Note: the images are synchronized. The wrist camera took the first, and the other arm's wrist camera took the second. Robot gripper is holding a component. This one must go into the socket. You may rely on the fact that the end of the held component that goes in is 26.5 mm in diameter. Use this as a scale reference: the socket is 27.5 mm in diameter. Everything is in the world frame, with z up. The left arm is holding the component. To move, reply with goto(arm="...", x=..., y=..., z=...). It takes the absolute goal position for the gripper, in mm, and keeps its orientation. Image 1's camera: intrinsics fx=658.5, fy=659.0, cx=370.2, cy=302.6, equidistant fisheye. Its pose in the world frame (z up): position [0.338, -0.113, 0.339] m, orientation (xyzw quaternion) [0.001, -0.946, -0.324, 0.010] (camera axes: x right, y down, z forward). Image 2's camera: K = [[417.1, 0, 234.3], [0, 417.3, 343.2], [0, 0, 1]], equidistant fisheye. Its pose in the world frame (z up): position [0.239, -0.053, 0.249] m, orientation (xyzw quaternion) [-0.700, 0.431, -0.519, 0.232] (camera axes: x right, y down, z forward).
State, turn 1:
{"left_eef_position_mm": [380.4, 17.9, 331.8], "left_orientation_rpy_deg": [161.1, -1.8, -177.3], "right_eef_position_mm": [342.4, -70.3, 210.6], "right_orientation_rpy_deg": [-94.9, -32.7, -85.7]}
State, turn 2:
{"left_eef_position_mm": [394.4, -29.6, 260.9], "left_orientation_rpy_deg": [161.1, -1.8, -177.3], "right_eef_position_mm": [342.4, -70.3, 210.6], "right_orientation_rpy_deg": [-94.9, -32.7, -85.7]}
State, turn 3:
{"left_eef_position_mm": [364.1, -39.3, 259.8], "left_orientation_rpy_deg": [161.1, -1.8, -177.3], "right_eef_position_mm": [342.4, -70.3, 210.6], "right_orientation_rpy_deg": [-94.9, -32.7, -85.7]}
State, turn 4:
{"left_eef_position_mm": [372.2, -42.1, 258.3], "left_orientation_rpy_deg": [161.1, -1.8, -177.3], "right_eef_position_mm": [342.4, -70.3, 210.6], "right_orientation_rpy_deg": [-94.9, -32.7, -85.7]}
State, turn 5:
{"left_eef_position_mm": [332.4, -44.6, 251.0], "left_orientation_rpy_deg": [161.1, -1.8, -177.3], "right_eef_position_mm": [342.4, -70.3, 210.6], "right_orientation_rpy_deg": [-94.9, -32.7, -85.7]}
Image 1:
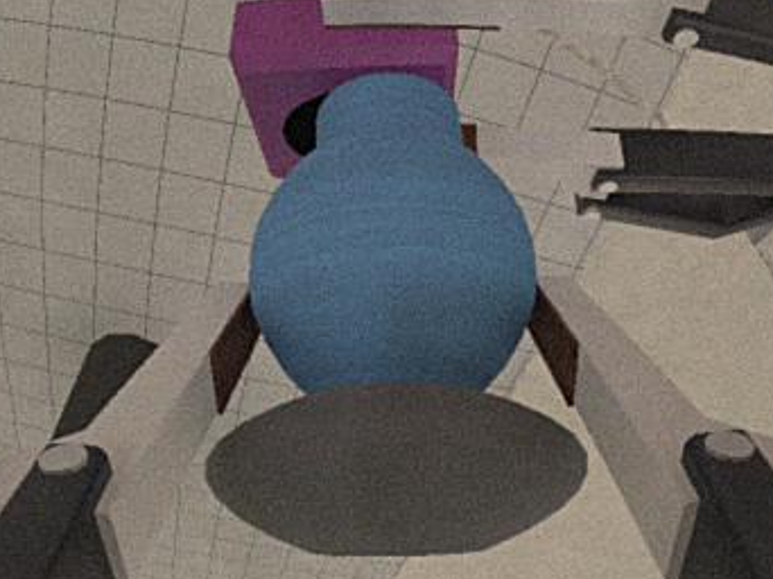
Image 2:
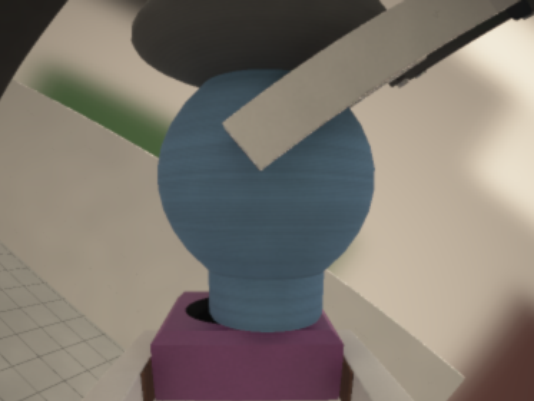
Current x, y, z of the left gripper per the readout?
[332.4, -44.6, 251.0]
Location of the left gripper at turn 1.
[380.4, 17.9, 331.8]
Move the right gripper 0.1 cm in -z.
goto(arm="right", x=342.4, y=-70.3, z=209.6)
